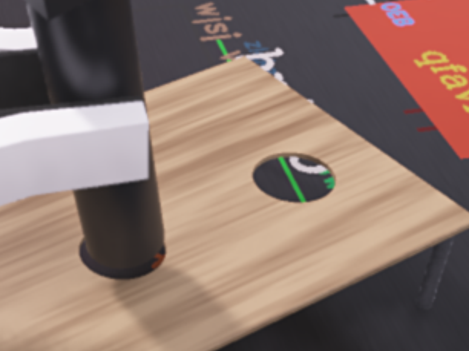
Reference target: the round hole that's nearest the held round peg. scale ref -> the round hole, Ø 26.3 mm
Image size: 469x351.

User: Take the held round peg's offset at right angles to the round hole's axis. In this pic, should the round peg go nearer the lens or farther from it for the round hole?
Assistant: Farther
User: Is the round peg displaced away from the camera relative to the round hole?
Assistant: No
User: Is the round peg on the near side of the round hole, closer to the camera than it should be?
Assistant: Yes
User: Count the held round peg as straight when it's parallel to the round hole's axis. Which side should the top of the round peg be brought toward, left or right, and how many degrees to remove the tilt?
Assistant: Right, 7°
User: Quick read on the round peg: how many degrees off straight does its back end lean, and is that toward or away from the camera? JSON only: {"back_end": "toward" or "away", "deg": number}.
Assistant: {"back_end": "toward", "deg": 6}
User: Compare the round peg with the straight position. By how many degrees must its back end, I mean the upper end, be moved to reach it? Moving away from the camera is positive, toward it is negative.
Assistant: +6°
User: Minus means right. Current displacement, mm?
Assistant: -1 mm
